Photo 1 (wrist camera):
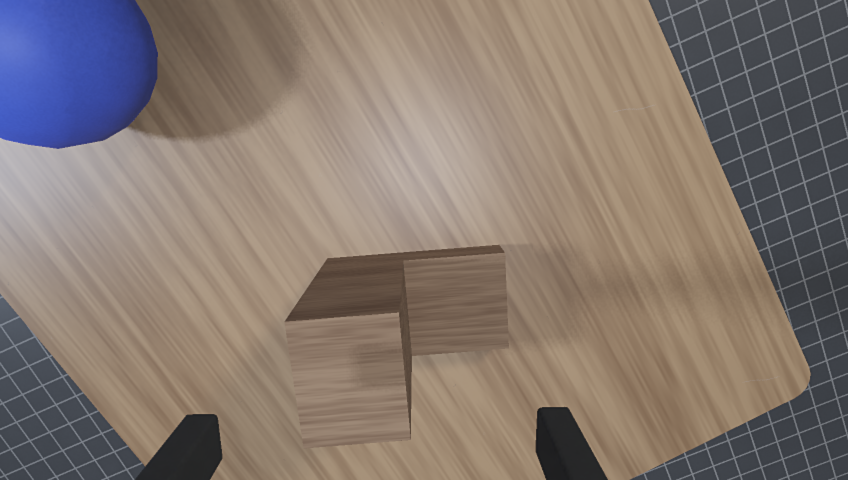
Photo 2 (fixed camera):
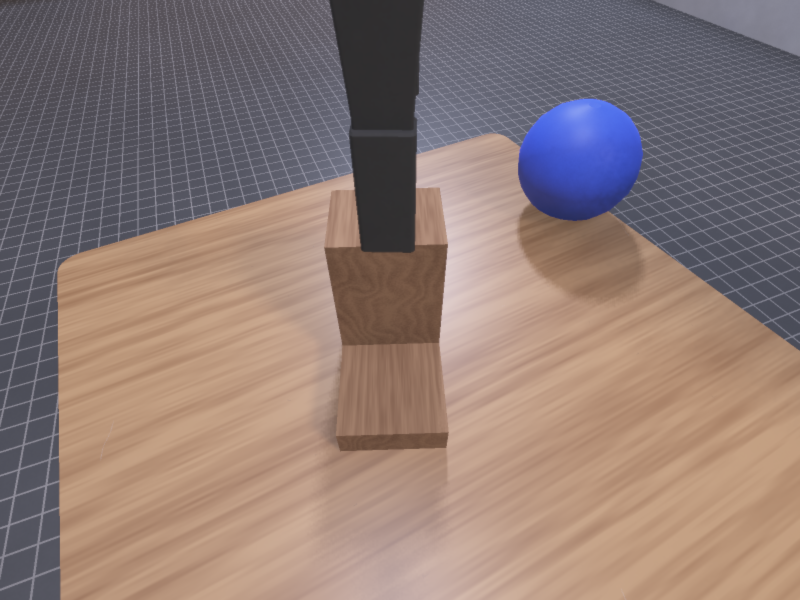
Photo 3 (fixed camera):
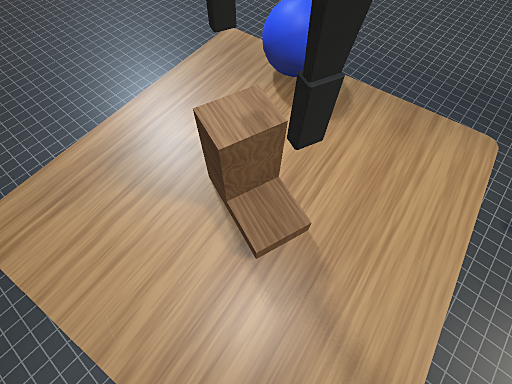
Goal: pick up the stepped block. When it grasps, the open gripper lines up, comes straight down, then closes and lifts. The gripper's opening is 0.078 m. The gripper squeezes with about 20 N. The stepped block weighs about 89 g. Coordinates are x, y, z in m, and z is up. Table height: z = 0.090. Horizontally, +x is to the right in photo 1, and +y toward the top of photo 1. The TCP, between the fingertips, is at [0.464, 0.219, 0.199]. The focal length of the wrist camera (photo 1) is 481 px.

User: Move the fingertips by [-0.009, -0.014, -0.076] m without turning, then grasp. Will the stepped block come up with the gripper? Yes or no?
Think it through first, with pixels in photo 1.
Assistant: Open fingertips: [275, 350] and [467, 347]
Their height above the table: 0.033 m
Way in: clear.
The fingers overlap it by 0.042 m from their tips.
Width at the pads: 0.036 m
Once gripped, the pads press on it head-on.
Weight: about 89 g
Center of mass: [382, 326], 0.012 m horizontally from the middle of where it's gripped
The pads can hold that.
Answer: Yes
